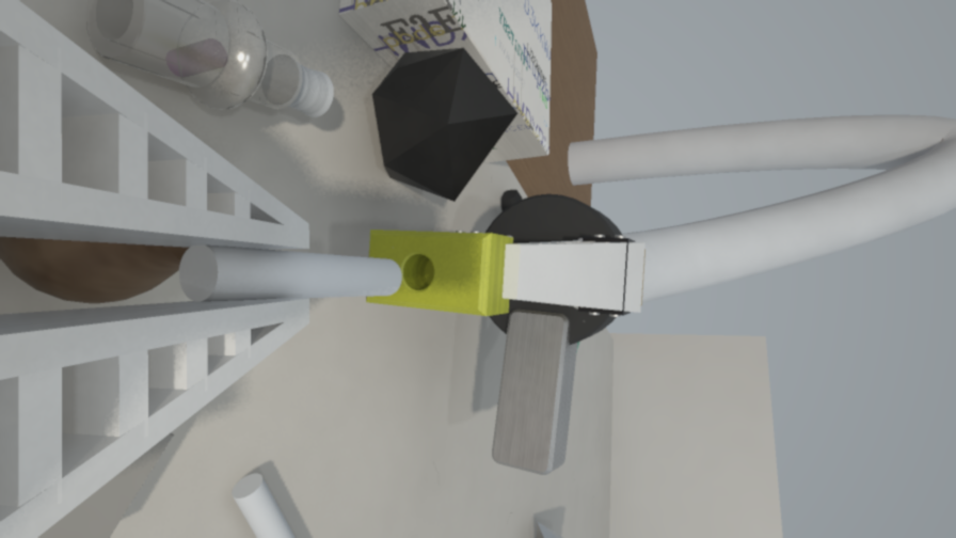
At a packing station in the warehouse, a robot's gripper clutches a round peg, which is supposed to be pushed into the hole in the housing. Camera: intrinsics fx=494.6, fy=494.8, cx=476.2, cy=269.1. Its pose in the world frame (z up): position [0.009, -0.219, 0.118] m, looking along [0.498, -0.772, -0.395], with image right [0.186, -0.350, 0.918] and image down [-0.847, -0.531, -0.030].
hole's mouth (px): (417, 272)
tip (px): (386, 277)
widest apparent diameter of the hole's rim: 37 px
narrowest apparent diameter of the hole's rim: 31 px
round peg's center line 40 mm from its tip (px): (236, 273)
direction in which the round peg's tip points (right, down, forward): [0.42, 0.03, 0.91]
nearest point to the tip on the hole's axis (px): (374, 271)
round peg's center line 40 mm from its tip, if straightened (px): (231, 276)
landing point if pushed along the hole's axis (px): (428, 277)
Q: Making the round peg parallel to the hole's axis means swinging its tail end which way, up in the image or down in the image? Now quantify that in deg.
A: down, 0.7°
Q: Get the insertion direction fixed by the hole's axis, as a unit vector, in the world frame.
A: [0.52, -0.86, 0.05]
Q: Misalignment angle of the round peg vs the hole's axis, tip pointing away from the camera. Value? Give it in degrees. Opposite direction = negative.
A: 1.4
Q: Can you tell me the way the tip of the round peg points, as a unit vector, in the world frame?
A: [0.51, -0.86, 0.03]
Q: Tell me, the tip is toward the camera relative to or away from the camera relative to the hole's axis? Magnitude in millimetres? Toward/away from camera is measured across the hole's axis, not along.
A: toward, 3.4 mm
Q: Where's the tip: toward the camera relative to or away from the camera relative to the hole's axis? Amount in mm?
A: toward, 3.4 mm
